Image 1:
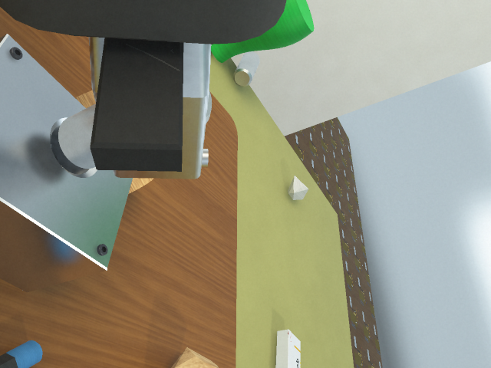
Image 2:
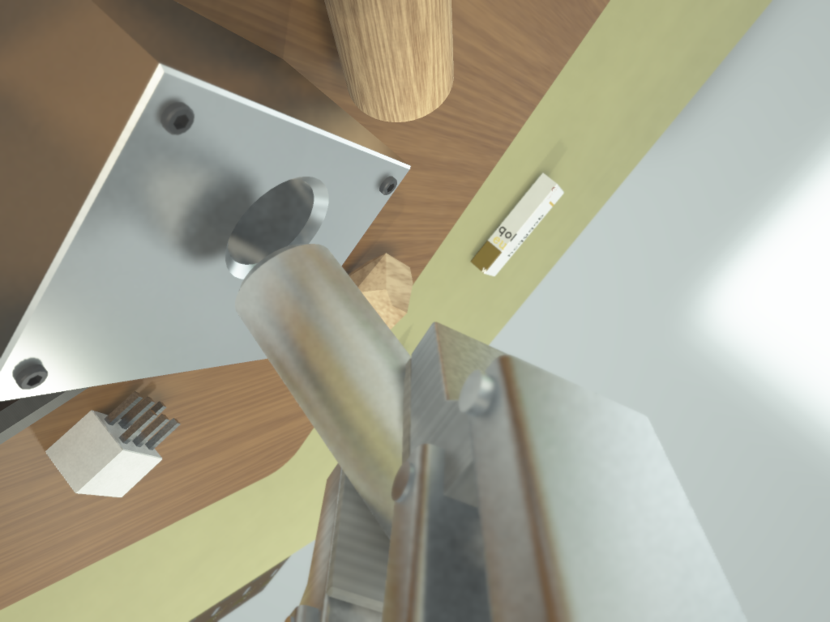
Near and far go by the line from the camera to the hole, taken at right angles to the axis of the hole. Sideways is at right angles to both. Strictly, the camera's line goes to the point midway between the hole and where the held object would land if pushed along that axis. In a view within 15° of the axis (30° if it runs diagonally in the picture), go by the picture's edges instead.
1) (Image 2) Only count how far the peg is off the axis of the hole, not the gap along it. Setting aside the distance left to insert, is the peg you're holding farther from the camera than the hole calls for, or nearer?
Nearer

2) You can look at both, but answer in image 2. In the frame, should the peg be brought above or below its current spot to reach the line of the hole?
Above

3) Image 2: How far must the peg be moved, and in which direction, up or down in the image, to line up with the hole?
5.9 mm up

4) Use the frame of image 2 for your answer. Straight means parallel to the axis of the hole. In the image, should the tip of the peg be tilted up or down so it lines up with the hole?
down

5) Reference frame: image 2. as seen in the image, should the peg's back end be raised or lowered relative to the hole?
it should be raised.
